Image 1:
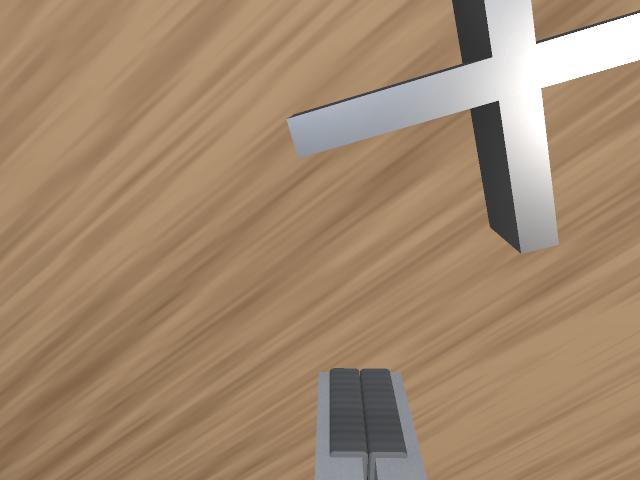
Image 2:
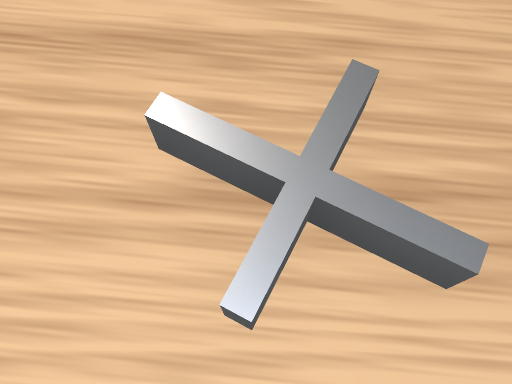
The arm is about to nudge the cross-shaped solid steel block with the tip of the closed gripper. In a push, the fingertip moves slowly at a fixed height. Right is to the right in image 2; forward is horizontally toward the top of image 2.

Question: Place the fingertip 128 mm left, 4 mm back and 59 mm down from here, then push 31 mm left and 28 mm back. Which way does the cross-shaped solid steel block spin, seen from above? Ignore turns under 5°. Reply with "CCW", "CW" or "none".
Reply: CCW
